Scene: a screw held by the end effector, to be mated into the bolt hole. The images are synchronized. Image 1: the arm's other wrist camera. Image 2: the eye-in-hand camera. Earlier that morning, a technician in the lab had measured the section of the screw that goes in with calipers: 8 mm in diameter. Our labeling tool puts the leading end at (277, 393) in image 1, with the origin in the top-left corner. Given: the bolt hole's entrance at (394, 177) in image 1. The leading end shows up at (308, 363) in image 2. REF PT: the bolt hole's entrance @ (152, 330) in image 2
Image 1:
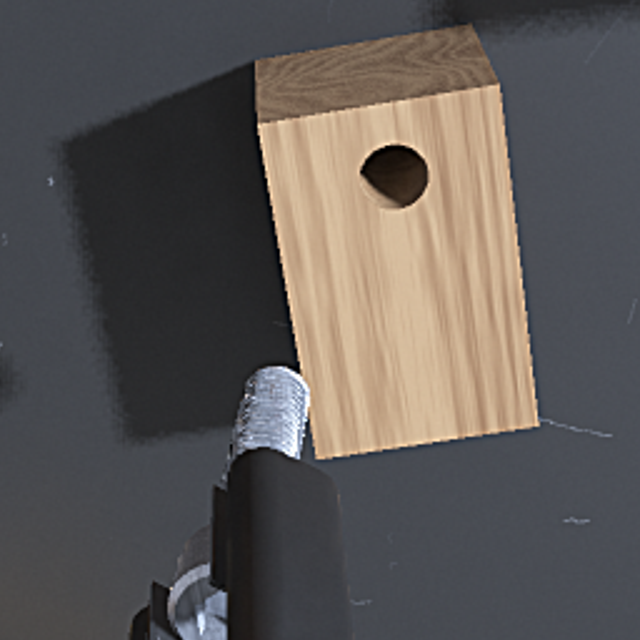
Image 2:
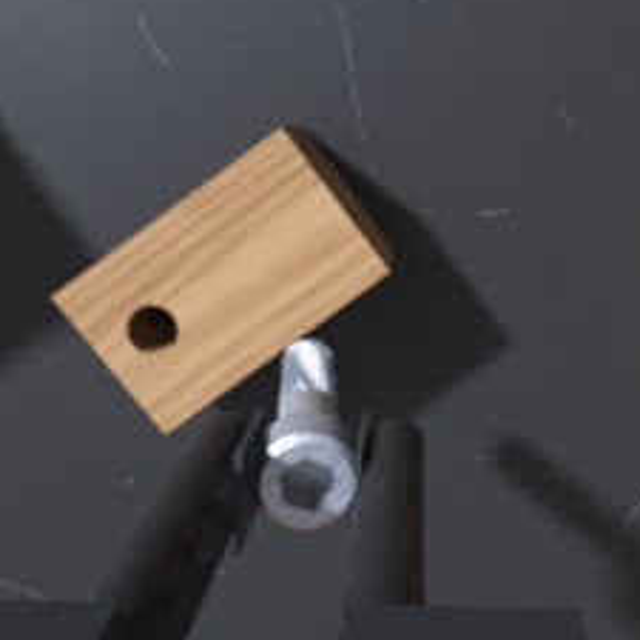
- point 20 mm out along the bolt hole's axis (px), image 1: (409, 242)
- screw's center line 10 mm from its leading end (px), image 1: (267, 438)
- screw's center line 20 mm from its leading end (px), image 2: (308, 411)
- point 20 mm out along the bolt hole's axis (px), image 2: (118, 359)
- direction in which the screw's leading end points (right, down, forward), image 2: [-0.18, -0.27, 0.95]
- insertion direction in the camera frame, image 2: [-0.09, -0.17, 0.98]
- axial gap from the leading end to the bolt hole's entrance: 12.5 mm
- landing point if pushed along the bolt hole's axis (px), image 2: (316, 344)
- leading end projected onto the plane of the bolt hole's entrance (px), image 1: (274, 346)
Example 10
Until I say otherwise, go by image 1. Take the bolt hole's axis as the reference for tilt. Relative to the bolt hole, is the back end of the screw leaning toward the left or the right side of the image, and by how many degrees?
Toward the left side, 8 degrees
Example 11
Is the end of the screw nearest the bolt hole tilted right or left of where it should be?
right
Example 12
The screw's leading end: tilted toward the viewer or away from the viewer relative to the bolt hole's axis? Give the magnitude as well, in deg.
1° toward
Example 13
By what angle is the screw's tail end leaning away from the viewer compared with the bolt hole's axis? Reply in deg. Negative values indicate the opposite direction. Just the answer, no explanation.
1
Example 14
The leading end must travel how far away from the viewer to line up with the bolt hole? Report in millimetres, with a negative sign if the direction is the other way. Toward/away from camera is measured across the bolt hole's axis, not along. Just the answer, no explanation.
-20.3
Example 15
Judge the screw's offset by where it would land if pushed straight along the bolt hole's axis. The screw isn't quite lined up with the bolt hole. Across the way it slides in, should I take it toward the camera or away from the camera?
toward
